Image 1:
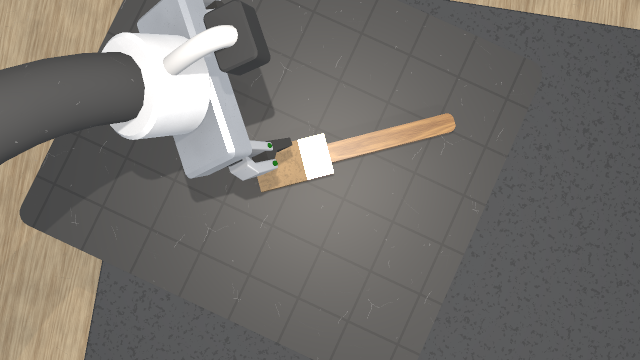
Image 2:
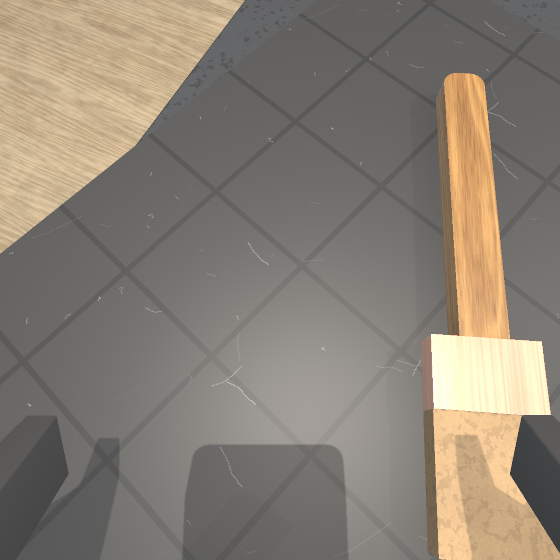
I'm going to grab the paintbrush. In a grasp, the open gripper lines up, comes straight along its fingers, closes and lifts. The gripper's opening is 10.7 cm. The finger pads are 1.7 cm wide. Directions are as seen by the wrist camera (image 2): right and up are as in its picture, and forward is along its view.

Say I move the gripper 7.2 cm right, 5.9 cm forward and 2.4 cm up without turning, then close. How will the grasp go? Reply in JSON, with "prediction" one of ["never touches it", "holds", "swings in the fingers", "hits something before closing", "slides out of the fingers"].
{"prediction": "holds"}
